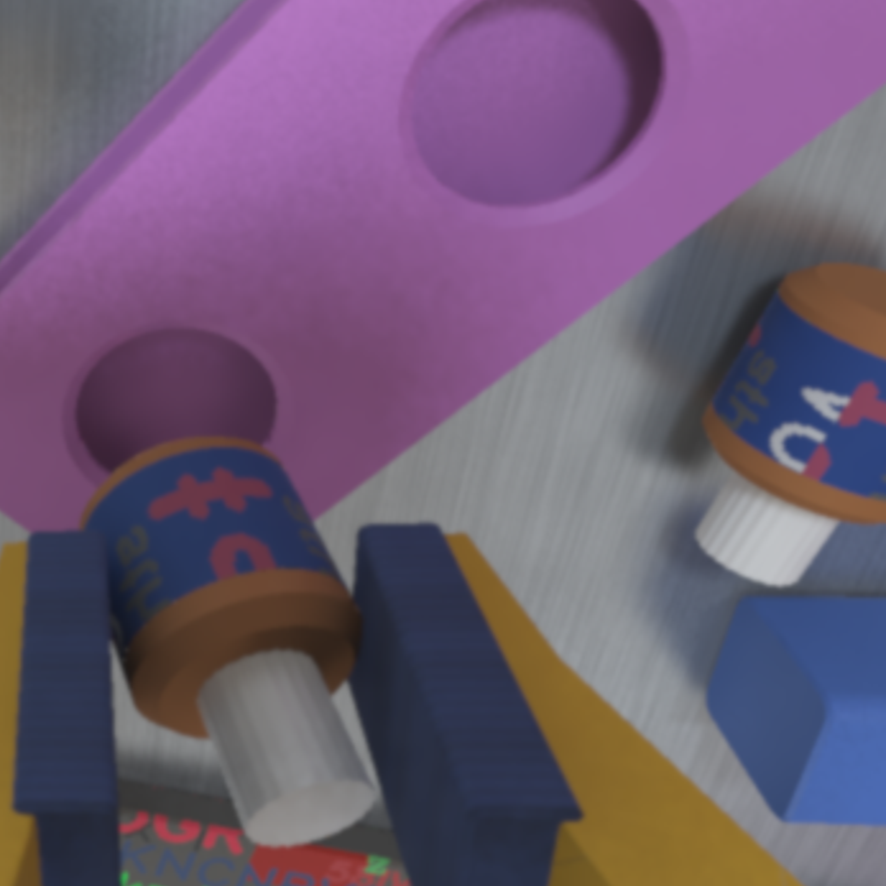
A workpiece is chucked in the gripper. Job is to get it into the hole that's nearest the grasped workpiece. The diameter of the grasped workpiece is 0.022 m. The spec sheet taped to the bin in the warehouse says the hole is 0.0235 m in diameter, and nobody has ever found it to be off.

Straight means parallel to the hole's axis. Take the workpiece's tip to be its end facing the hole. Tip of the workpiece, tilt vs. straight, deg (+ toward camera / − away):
15.9°

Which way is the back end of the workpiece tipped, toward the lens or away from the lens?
Away from the lens

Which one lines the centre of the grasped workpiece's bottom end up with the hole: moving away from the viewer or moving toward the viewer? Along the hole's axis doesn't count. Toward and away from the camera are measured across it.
Away

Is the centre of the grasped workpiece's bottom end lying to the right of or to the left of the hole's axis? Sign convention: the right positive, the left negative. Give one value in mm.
-1

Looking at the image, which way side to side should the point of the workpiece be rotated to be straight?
Right

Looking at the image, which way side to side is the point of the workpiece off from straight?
Left
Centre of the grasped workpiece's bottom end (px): (176, 497)
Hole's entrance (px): (176, 420)
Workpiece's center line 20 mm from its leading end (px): (247, 663)
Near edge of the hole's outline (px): (163, 333)
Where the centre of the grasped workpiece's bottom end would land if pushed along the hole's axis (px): (164, 410)
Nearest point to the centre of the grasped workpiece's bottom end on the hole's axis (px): (189, 508)
